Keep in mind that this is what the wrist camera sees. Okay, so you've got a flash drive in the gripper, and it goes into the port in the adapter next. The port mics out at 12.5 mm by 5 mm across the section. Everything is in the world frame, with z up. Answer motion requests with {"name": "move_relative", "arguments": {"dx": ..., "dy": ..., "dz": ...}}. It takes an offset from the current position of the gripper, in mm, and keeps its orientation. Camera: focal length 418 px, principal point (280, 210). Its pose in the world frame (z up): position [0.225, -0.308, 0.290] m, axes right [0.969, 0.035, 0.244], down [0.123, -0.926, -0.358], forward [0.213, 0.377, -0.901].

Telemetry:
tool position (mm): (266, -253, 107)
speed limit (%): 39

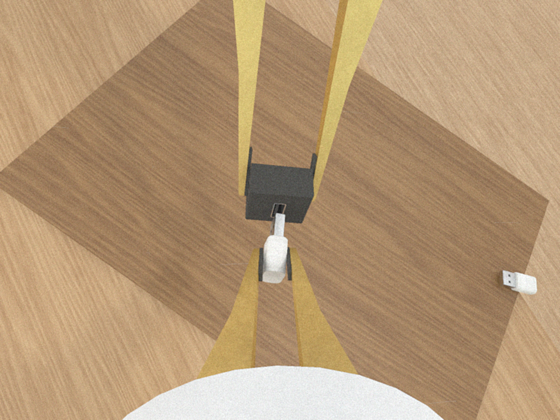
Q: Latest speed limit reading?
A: 39%

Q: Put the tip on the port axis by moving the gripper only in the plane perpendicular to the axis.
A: {"name": "move_relative", "arguments": {"dx": 0, "dy": 0, "dz": 0}}
